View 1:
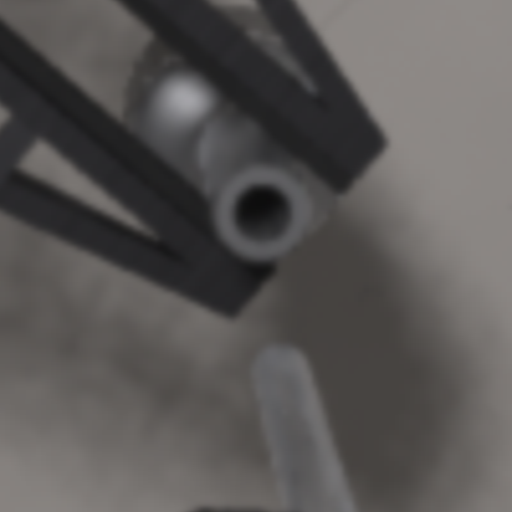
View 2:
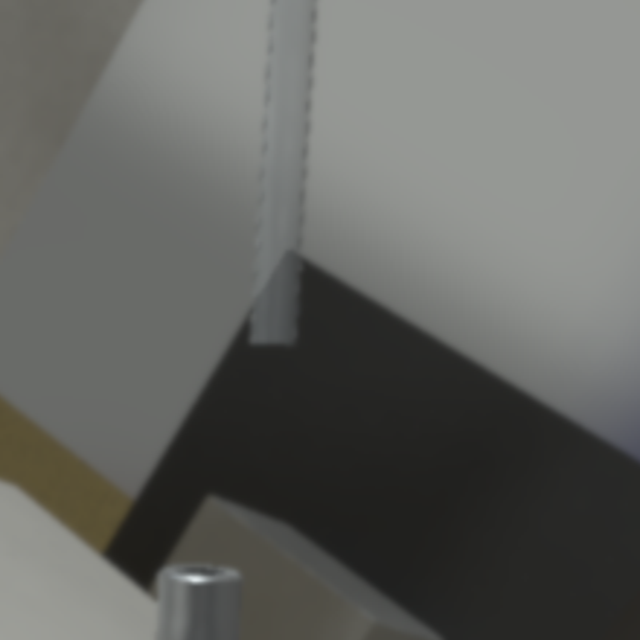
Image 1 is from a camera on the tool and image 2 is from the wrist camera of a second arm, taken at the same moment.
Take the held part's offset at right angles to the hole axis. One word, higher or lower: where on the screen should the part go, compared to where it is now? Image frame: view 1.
higher
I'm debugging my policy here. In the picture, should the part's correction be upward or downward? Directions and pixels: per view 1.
Upward
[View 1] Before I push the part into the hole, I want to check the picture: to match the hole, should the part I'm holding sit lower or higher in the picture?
higher
